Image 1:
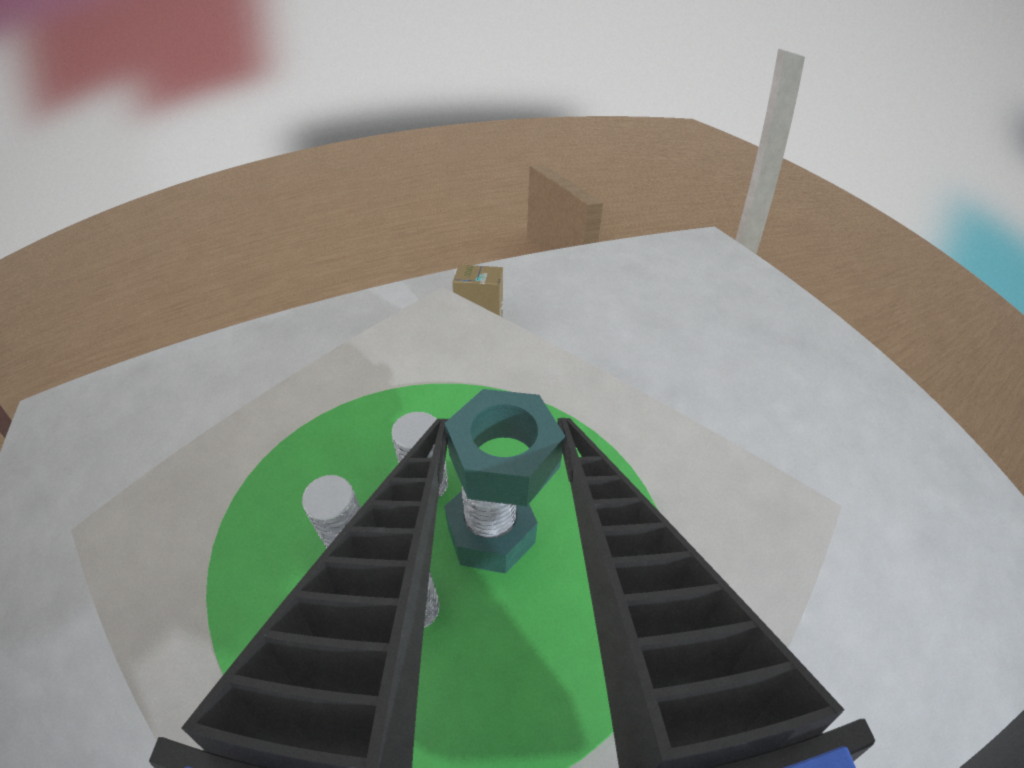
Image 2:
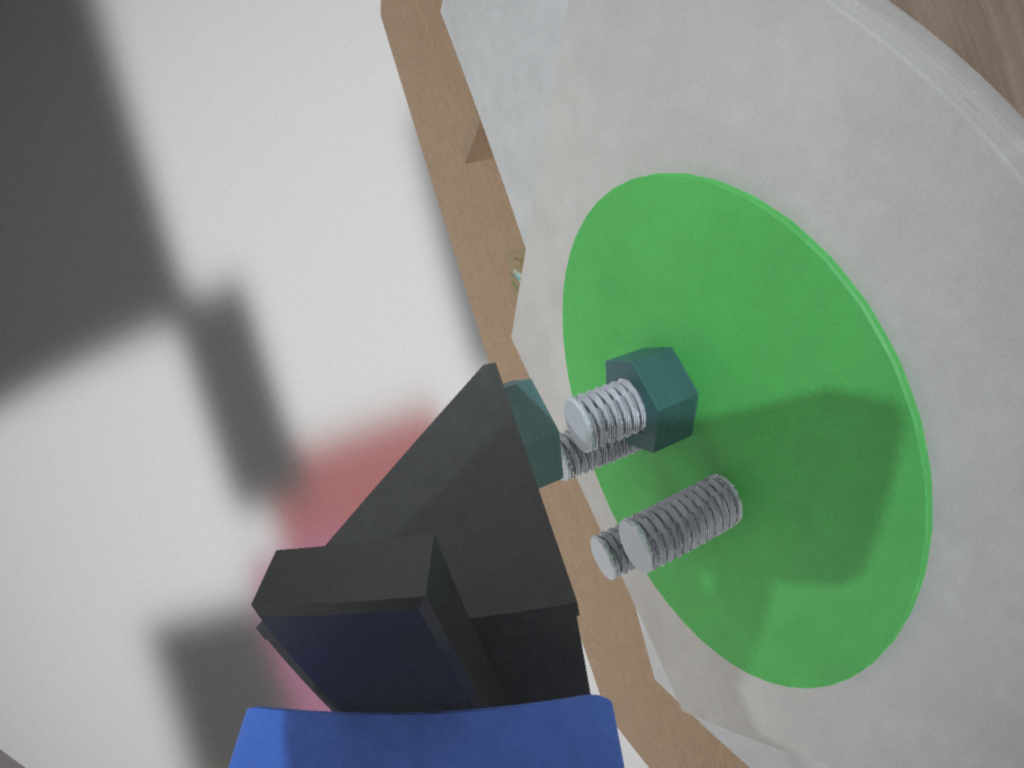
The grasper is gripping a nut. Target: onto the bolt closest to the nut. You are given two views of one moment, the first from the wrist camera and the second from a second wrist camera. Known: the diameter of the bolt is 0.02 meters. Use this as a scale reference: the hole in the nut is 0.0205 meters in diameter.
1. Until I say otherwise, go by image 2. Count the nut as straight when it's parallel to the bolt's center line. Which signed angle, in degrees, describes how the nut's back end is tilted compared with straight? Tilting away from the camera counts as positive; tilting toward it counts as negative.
-1.7°

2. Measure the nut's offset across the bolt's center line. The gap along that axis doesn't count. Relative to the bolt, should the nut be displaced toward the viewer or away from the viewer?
Away from the viewer

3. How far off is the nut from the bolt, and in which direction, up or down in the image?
4.1 mm up
